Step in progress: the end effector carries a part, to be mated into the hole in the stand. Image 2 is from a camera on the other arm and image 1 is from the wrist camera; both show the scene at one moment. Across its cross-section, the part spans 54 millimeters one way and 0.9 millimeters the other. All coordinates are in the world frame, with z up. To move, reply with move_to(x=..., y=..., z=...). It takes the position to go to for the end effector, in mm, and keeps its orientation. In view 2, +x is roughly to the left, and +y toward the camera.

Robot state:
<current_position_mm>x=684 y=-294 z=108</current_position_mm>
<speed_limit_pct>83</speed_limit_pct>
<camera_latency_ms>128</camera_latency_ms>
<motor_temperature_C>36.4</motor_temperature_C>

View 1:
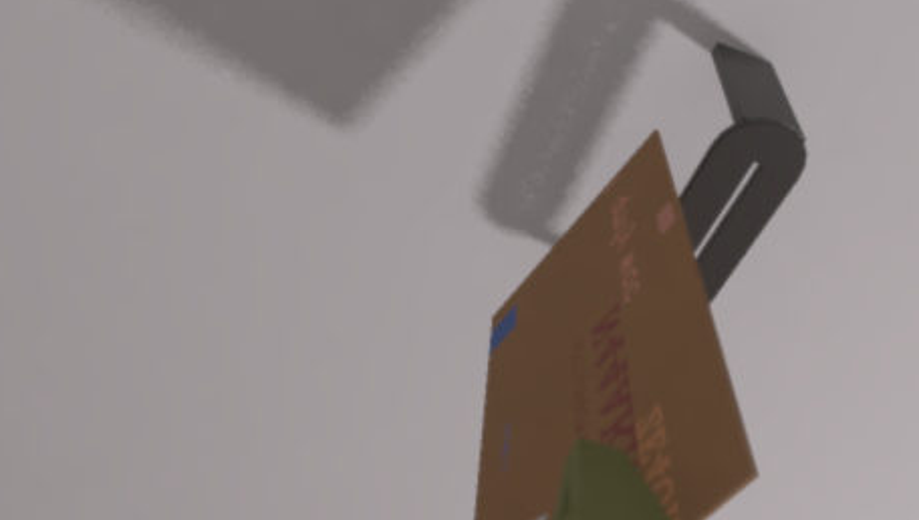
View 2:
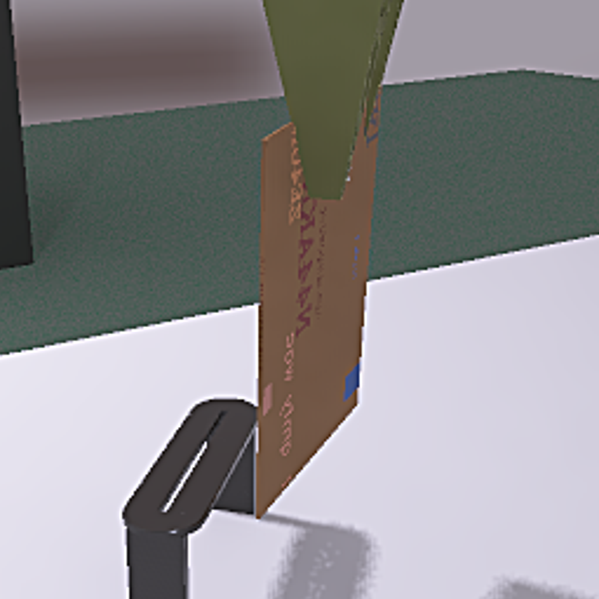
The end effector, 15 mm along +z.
move_to(x=684, y=-294, z=123)

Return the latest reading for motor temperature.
36.4 C
